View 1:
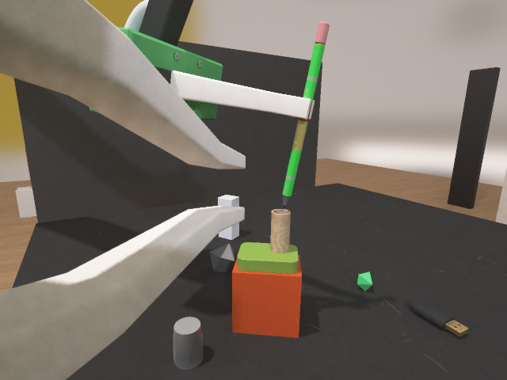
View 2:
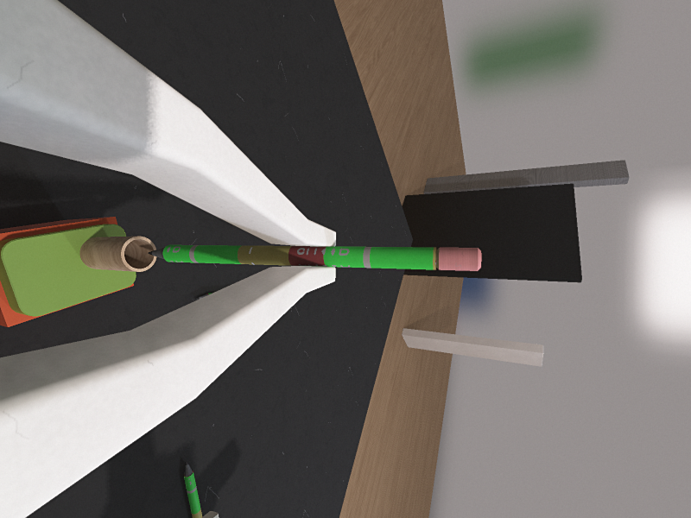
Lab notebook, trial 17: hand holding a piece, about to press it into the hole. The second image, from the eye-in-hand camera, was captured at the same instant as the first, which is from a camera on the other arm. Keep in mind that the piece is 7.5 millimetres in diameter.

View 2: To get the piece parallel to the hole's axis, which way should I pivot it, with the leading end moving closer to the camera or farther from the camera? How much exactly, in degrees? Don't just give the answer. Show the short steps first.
If it were straight, the piece would be seen about 32° from end-on
It's seen about 42° from end-on
Its back end leans 42 - 32 = 10° farther from the camera, so its leading end points closer to the camera
Answer: 10° farther
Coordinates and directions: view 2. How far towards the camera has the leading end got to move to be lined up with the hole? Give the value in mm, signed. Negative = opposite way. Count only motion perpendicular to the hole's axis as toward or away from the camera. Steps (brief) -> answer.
View 2: leading end at x=148, y=253, hole at x=139, y=254
View 1: leading end at x=283, y=208, hole at x=281, y=211
Let g be the gap along the axis, d the offset away from view 2's camera, and s the offset downward in view 2
s ≈ -0.5 mm
In view 2 it looks 3.4 mm out along the axis: 0.51 g + 0.86 d = 3.4
In view 1 it looks 2.7 mm out along the axis: 0.95 g - 0.08 d - 0.29 s = 2.7
Solving: g = 2.9 mm, d = 2.2 mm
Answer: 2.2
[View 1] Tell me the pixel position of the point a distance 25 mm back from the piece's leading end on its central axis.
x=290, y=179
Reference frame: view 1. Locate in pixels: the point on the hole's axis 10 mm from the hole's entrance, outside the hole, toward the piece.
x=281, y=200
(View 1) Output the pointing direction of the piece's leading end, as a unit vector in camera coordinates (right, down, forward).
[-0.17, 0.94, 0.29]
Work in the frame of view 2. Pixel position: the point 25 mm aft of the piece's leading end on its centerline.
x=194, y=253
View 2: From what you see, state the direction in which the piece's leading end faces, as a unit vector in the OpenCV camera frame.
[-0.95, -0.02, 0.31]
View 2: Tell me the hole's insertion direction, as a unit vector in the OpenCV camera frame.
[-0.88, -0.02, 0.47]
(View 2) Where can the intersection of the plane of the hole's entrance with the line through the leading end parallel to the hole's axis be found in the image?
x=144, y=252
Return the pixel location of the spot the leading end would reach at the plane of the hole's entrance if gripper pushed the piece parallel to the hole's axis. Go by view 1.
x=283, y=211
